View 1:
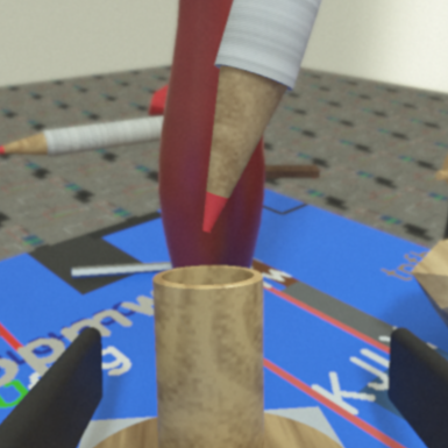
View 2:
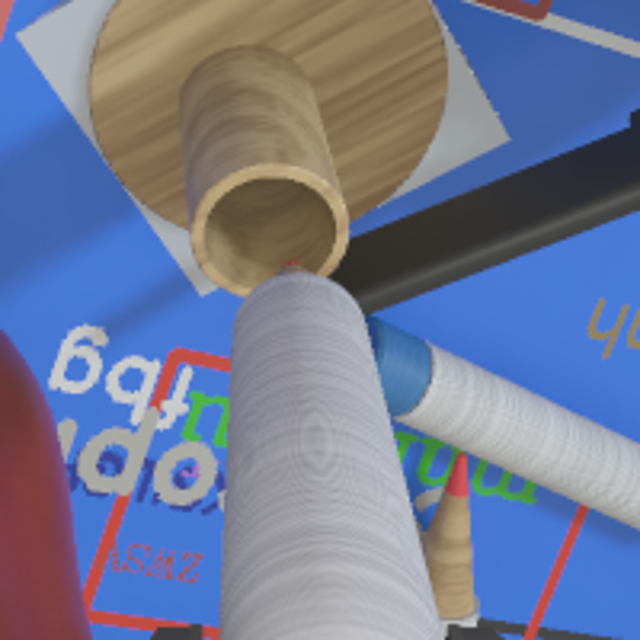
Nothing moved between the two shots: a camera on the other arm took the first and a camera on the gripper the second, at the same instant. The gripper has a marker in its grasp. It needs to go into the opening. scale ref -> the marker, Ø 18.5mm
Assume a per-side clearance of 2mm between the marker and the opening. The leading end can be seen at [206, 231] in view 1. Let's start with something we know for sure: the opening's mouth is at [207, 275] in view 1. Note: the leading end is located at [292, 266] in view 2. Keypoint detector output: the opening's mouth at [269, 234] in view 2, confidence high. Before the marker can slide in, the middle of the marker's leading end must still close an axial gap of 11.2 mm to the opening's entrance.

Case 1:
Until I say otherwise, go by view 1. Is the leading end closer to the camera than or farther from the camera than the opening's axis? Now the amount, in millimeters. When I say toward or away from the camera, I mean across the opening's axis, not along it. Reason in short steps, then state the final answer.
View 1: leading end at [206, 231], opening at [207, 275]
View 2: leading end at [292, 266], opening at [269, 234]
Let g be the gap along the axis, d the offset away from view 1's camera, and s the offset to the right in view 1
s ≈ -0.1 mm
In view 1 it looks 10.5 mm out along the axis: 0.98 g + 0.19 d = 10.5
In view 2 it looks 2.6 mm across the axis (right is positive): -0.96 d - 0.28 s = 2.6
Solving: g = 11.2 mm, d = -2.7 mm
Answer: 2.7 mm closer
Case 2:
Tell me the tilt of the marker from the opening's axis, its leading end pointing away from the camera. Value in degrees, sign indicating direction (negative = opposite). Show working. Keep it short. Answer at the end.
If it were straight, the marker would be seen about 83° from end-on
It's seen about 80° from end-on
Its back end leans 83 - 80 = 3° closer to the camera, so its leading end points farther from the camera
Answer: 3
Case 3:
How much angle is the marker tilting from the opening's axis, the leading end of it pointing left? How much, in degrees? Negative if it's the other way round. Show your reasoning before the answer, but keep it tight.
Leading end at [206, 231]
30 mm back along its center line: [244, 106]
If it were straight, that would be at [203, 101]
The difference has a component of 40.8 px right
At about 4.38 px/mm, that's 40.8 / 4.38 = 9.3 mm
Its back end leans asin(9.3 / 30) = 18° that way, so its leading end points left
Answer: 18
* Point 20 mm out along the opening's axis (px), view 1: [206, 193]
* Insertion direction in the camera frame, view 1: [0.02, 0.99, 0.15]
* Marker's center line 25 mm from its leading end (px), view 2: [296, 312]
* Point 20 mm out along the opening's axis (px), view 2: [282, 302]
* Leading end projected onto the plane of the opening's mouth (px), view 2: [284, 229]
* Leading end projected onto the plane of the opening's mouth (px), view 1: [207, 277]
